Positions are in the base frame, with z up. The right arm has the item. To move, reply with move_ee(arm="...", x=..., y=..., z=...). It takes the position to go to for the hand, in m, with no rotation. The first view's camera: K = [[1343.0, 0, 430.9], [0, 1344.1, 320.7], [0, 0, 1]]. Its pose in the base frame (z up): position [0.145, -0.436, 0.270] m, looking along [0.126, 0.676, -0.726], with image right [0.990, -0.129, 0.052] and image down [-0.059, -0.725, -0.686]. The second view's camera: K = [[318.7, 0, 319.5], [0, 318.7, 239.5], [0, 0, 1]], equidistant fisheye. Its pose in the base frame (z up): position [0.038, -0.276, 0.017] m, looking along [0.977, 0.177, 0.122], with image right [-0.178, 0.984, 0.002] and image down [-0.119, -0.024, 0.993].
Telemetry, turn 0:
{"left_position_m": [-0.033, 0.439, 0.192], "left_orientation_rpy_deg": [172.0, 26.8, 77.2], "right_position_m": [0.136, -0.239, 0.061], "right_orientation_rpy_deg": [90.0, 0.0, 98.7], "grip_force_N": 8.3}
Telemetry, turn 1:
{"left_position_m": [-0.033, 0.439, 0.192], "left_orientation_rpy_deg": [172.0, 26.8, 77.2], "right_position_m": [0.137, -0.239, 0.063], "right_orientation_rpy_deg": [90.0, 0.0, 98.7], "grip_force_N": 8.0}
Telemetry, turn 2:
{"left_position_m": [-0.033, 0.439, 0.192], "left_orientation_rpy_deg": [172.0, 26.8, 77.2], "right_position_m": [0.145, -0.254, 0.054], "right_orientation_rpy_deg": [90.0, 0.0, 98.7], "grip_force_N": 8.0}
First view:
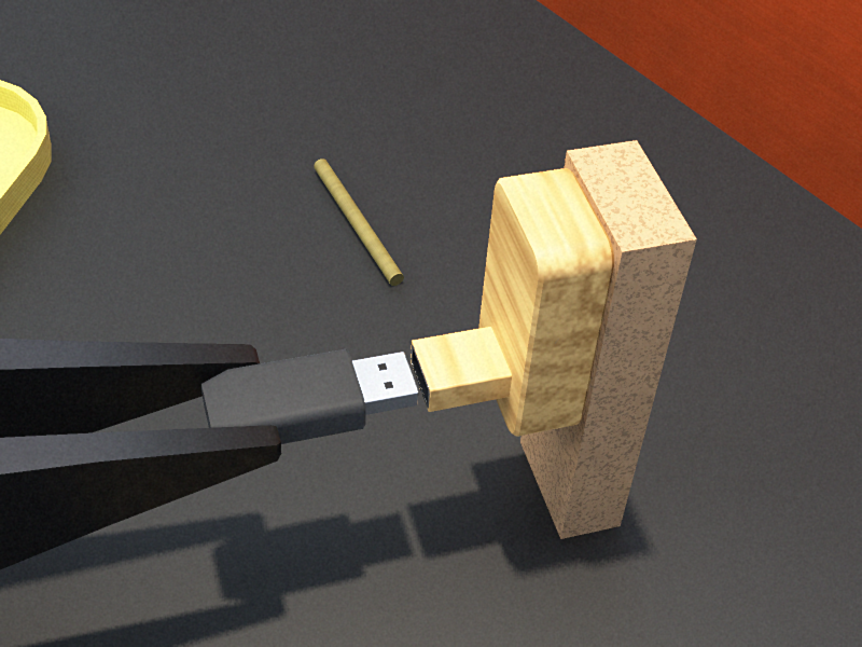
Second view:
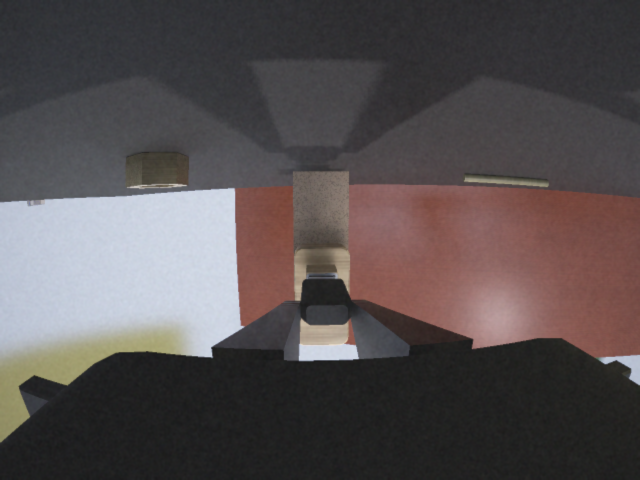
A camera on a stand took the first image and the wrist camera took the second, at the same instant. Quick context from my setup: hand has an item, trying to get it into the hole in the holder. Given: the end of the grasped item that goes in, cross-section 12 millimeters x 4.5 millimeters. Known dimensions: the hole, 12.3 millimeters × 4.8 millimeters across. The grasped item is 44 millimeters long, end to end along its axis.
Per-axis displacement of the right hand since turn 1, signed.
[0.008, -0.015, -0.009]
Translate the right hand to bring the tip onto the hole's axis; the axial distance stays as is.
move_ee(arm="right", x=0.145, y=-0.254, z=0.054)
